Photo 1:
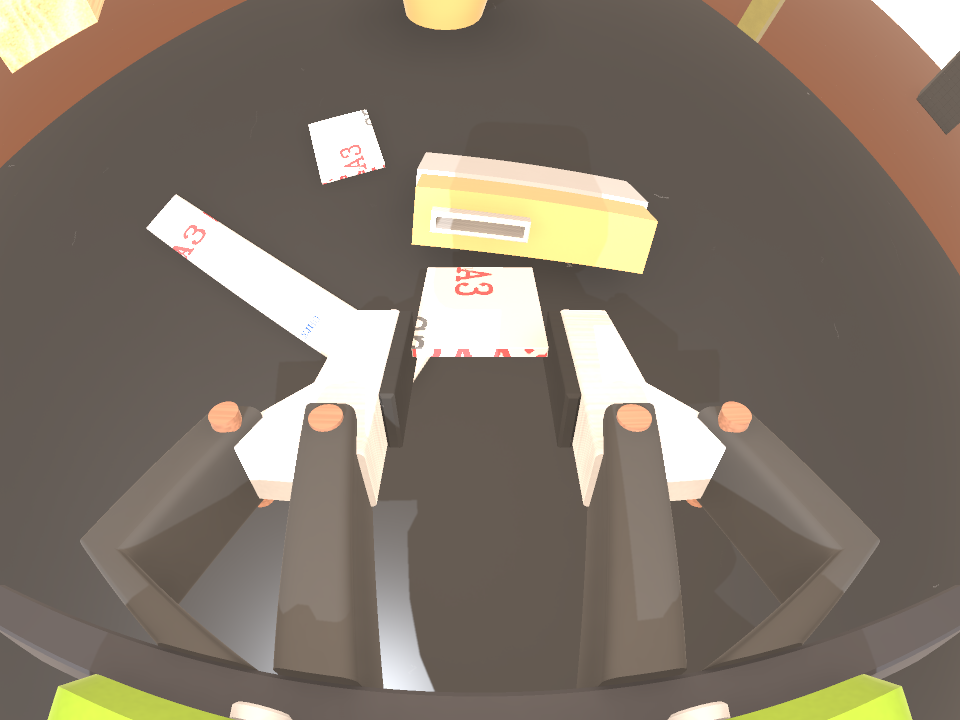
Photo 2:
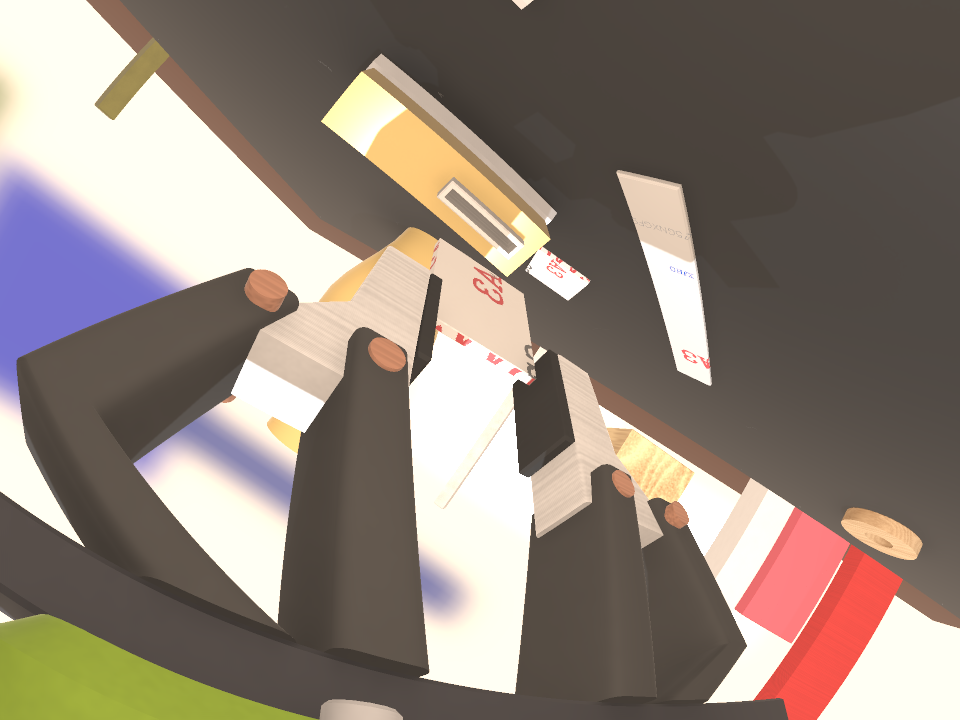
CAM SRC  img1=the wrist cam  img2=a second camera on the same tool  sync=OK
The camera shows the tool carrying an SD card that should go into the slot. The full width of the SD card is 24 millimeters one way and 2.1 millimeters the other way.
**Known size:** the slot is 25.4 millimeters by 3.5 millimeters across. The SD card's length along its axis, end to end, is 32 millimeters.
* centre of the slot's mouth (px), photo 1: (480, 227)
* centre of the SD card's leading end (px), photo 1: (479, 270)
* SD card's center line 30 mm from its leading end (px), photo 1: (479, 346)
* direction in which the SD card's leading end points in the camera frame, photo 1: [0.00, -0.60, 0.80]
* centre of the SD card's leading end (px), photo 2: (480, 269)
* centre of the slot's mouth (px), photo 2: (481, 222)
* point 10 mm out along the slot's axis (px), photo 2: (481, 235)
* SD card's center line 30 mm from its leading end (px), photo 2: (480, 344)
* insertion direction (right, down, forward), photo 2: [0.01, -0.62, 0.79]
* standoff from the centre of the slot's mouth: 29.5 mm
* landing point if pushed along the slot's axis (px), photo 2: (481, 222)
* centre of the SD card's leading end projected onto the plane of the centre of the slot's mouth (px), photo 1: (479, 226)
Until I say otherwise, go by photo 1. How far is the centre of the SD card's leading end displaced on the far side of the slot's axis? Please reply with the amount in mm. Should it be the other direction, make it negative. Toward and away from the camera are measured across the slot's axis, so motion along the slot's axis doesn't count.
-0.1
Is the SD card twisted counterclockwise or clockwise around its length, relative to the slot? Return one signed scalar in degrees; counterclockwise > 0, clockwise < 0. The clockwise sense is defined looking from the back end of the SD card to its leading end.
7
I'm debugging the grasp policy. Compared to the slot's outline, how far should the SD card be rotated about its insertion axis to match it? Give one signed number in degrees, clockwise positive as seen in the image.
7°
